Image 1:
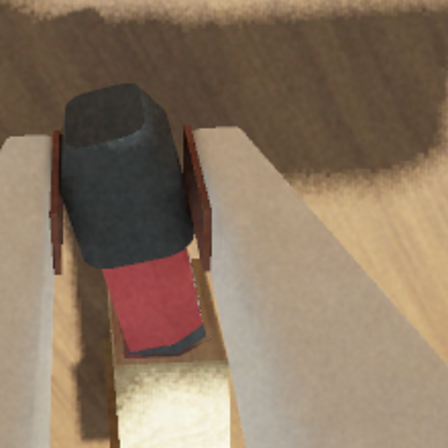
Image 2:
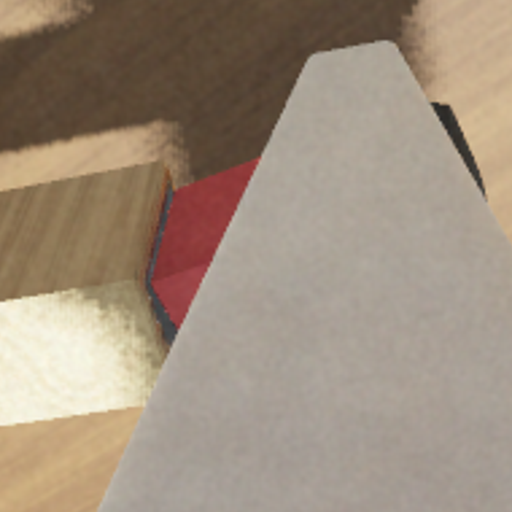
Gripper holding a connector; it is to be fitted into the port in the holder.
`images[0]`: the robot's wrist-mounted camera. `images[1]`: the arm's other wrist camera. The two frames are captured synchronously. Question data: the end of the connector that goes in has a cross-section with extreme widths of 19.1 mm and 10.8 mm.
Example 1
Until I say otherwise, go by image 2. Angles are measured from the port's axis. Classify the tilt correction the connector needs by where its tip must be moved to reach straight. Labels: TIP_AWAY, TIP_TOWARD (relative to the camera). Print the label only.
TIP_TOWARD
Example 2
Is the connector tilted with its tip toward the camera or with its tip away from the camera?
It's tilted 7° with its tip away from the camera.
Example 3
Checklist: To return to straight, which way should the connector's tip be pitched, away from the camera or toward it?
The tip should be pitched 7° toward the camera.
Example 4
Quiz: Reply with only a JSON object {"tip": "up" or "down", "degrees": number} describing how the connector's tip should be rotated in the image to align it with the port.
{"tip": "up", "degrees": 9}
